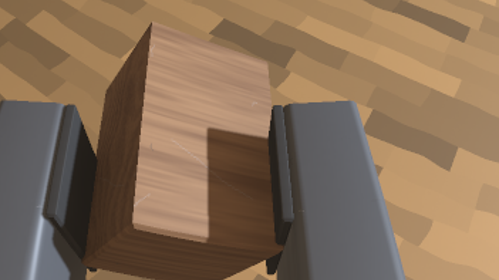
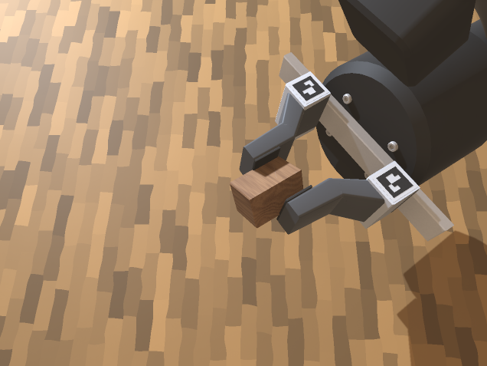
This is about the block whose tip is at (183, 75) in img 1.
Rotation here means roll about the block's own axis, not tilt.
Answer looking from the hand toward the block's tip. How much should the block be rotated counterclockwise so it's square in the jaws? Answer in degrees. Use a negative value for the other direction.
29
